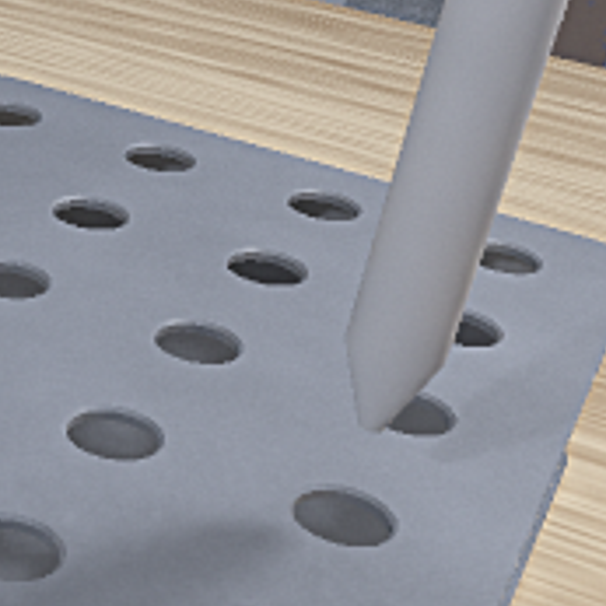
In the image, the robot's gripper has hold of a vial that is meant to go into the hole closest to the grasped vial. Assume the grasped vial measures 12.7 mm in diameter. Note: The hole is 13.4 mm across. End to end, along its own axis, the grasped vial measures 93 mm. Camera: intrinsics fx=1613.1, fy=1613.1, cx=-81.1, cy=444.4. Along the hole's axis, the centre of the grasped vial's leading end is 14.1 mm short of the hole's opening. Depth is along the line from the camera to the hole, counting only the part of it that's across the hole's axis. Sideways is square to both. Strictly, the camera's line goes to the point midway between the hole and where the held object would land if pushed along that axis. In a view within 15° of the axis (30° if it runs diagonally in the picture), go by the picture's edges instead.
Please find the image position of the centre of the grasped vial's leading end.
(370, 426)
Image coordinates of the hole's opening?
(342, 514)
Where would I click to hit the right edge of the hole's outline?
(392, 528)
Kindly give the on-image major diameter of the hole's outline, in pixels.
103
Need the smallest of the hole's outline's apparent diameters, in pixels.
53
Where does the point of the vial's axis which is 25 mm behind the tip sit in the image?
(426, 249)
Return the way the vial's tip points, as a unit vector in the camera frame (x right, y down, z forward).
[-0.13, 0.85, 0.51]
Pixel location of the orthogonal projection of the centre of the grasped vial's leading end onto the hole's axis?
(368, 425)
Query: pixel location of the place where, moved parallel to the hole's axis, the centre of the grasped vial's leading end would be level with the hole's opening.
(344, 515)
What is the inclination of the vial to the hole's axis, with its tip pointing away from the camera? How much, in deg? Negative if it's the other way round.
-2
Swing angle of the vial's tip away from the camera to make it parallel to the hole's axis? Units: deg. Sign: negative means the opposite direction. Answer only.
2
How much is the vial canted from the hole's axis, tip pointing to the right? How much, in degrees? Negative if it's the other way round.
-1
